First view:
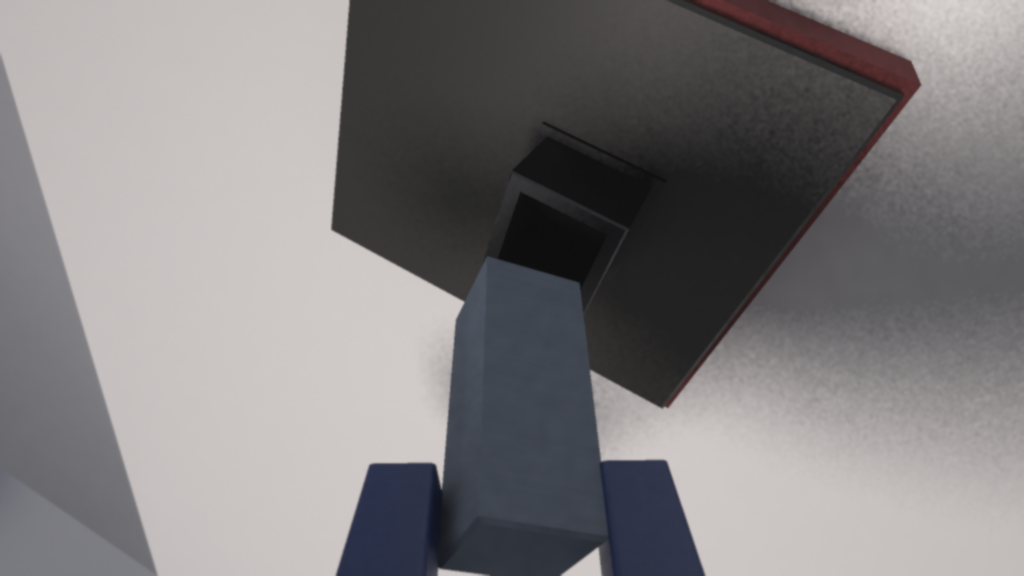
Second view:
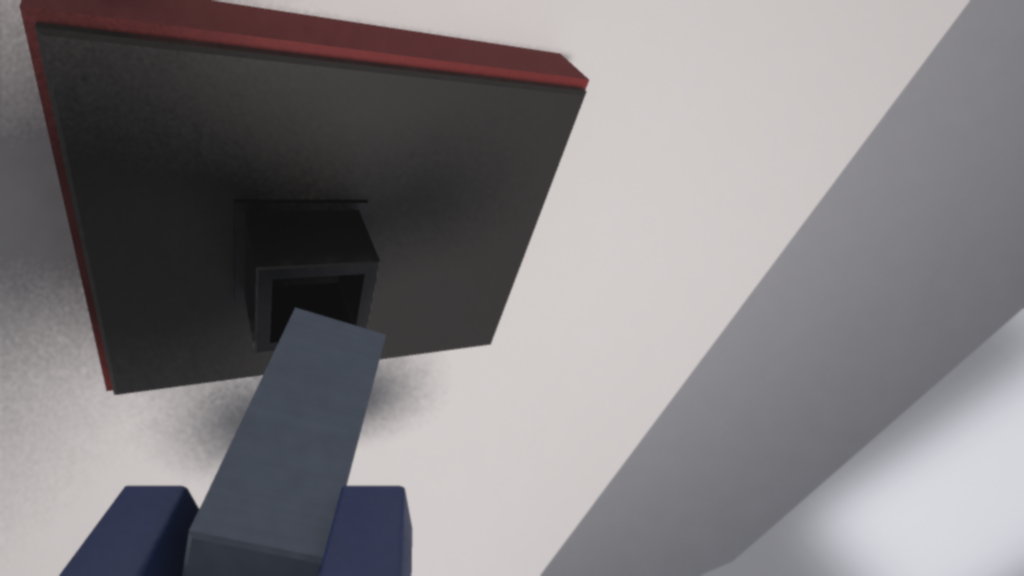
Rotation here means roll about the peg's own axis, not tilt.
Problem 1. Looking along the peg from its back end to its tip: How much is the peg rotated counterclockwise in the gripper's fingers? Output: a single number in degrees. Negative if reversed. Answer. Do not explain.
-23
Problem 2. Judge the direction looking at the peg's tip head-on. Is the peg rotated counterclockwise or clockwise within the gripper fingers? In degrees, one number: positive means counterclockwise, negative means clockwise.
+23
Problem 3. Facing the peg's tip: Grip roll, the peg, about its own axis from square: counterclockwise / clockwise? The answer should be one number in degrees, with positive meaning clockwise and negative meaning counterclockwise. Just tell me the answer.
-23
